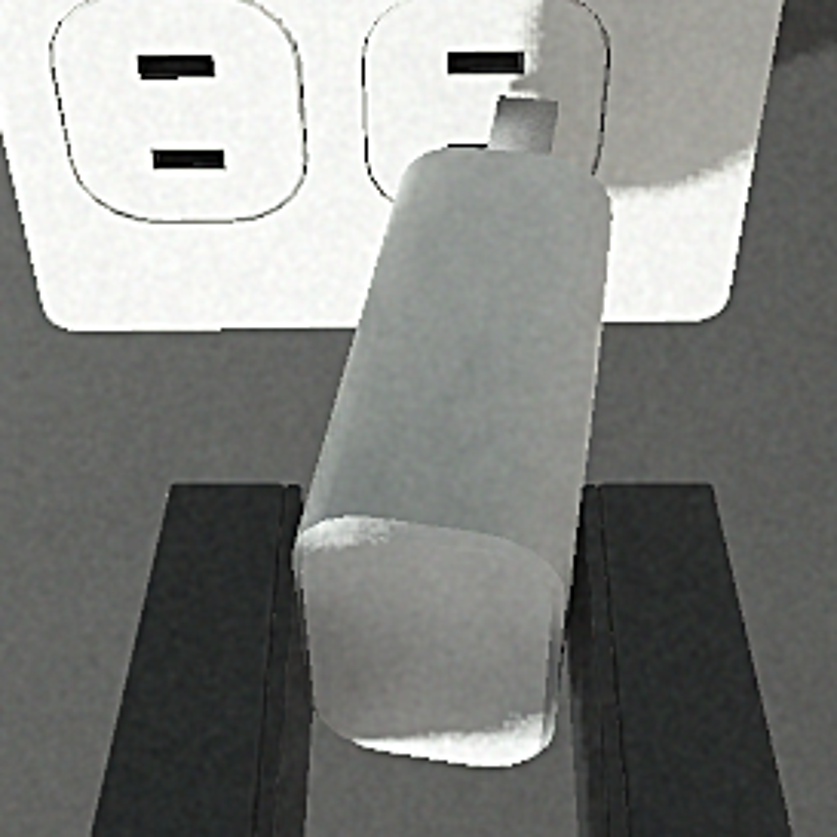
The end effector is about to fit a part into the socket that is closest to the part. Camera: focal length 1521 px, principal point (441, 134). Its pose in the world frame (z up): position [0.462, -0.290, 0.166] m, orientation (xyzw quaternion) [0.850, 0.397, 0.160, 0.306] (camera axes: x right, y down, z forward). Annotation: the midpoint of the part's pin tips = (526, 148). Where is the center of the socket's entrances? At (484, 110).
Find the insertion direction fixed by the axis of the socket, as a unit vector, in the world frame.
[0.00, 0.00, -1.00]
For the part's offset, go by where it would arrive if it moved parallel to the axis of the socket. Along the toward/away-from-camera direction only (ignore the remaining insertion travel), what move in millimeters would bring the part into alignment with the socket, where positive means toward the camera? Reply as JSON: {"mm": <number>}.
{"mm": 4.2}
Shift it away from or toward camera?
Toward
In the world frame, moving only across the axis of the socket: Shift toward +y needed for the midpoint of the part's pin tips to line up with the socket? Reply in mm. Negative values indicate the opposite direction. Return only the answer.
-1.1
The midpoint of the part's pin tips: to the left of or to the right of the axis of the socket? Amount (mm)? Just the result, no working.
4.1 mm right
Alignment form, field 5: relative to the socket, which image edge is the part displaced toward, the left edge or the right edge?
Right edge
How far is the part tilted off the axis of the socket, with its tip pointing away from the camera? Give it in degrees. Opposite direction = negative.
2
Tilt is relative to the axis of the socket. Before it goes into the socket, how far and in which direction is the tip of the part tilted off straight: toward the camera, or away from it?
2° away from the camera
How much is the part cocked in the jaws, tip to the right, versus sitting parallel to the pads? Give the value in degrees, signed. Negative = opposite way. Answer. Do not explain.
10
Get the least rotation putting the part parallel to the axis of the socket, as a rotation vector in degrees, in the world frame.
[-8, 8, 0]
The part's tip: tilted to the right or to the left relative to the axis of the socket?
right
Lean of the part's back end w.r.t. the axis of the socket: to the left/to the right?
left
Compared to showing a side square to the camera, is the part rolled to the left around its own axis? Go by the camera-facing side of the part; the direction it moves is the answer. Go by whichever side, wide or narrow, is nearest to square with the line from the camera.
yes
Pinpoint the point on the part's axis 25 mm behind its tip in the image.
(493, 314)
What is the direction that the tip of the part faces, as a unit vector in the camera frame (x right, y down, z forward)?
[0.17, -0.63, 0.76]
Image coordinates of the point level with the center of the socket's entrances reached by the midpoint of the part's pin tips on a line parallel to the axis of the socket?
(525, 136)
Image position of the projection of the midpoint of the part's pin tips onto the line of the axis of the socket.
(485, 121)
